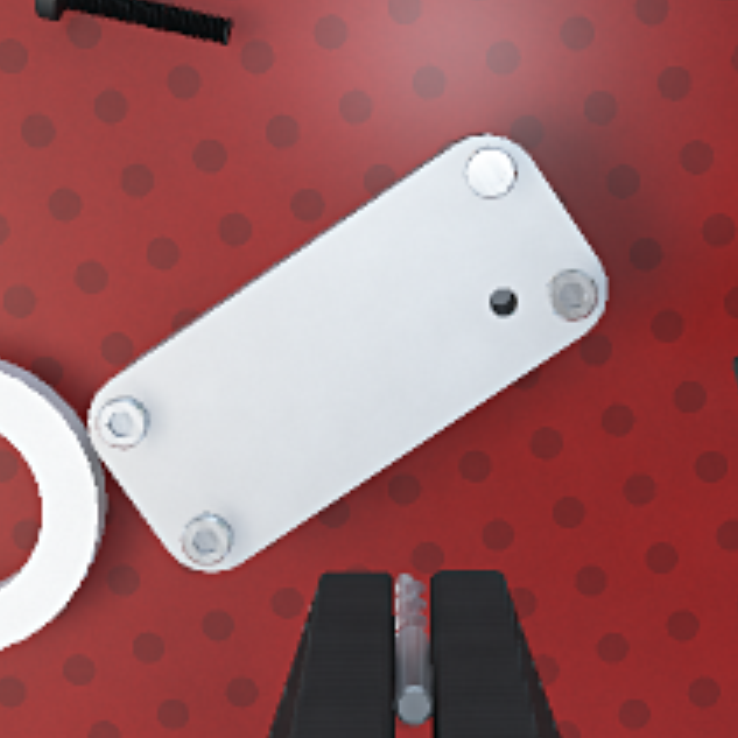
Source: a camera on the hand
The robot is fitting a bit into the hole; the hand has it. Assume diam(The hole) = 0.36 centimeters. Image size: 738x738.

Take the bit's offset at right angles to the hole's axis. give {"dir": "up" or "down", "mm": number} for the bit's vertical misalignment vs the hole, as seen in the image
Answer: {"dir": "down", "mm": 26.3}
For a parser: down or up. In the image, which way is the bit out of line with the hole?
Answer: down
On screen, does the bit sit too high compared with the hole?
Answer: No
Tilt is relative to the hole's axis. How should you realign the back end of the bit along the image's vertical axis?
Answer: Tilt it down
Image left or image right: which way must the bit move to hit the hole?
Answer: Image right
